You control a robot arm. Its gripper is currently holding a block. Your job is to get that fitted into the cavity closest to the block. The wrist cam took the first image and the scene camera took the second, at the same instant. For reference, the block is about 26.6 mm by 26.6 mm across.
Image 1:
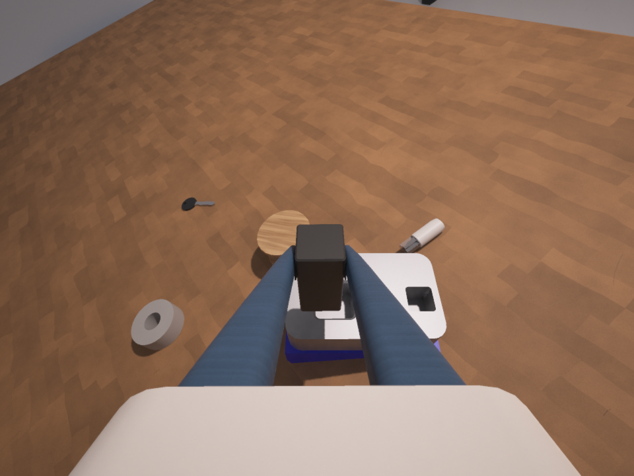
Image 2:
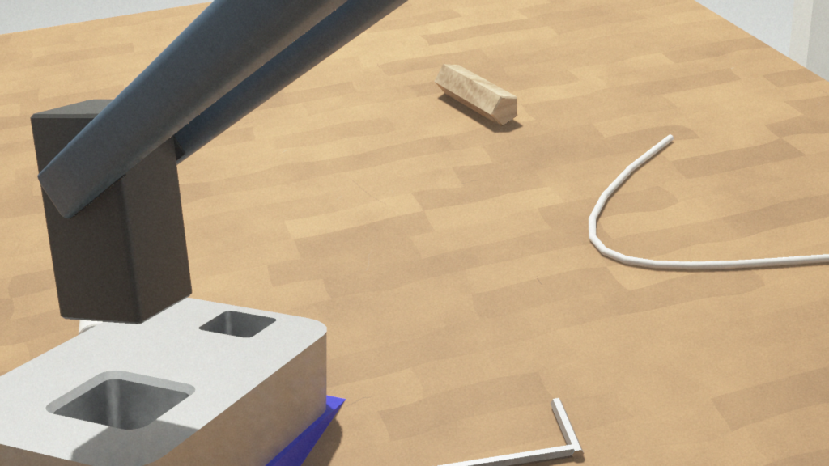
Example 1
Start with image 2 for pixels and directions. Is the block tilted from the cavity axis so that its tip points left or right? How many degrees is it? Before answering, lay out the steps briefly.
Tip at [128, 306]
50 mm back along its center line: [103, 126]
If it were straight, that would be at [119, 127]
The difference has a component of 16.4 px left
At about 3.93 px/mm, that's 16.4 / 3.93 = 4.2 mm
Its rear end leans asin(4.2 / 50) = 5° that way, so its tip points right
Answer: right, 5°
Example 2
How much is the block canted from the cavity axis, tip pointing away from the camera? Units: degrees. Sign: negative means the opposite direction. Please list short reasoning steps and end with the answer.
If it were straight, the block would be seen about 70° from end-on
It's seen about 73° from end-on
Its rear end leans 73 - 70 = 3° away from the camera, so its tip points toward the camera
Answer: -3
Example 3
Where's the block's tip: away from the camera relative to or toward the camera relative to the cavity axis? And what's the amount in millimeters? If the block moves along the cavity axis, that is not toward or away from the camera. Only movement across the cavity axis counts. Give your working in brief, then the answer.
Image 2: tip at [128, 306], cavity at [122, 398]
Image 1: tip at [320, 294], cavity at [334, 299]
Let g be the gap along the axis, d the offset away from image 2's camera, and s the offset to the right in image 2
s ≈ 2.8 mm
In image 2 it looks 24.7 mm out along the axis: 0.91 g + 0.41 d = 24.7
In image 1 it looks -9.6 mm across the axis (right is positive): 0.73 d + 0.68 s = -9.6
Solving: g = 34.2 mm, d = -15.8 mm
Answer: toward, 15.8 mm
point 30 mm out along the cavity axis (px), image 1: [336, 281]
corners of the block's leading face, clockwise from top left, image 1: [302, 278], [338, 278], [339, 310], [301, 310]
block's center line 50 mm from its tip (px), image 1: [320, 247]
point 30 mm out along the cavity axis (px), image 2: [117, 302]
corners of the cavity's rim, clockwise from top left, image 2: [47, 408], [110, 371], [193, 388], [135, 428]
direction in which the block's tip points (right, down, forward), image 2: [0.07, 0.97, 0.25]
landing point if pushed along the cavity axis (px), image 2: [133, 420]
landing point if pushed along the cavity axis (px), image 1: [320, 313]
